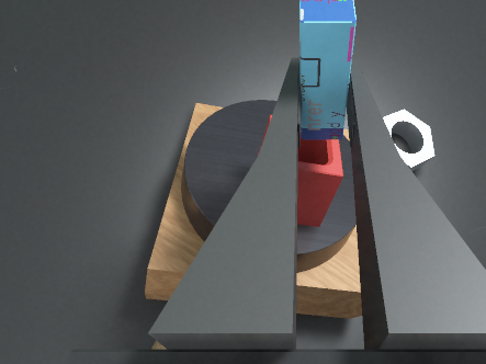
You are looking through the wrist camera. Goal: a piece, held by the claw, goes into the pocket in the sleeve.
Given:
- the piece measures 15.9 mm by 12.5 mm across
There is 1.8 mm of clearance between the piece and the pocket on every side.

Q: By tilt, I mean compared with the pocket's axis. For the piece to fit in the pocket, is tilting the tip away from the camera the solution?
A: No
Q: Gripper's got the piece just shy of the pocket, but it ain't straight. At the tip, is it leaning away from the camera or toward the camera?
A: Away
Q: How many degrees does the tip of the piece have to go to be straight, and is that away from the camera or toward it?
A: 15.9°, toward the camera
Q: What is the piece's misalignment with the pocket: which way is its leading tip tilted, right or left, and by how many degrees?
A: Right, 10.7 degrees
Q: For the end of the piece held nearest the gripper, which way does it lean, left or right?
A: left
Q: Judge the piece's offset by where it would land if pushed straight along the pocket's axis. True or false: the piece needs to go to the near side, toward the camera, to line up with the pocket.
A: True
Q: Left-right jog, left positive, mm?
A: 3.5 mm
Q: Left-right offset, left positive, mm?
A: -3.5 mm
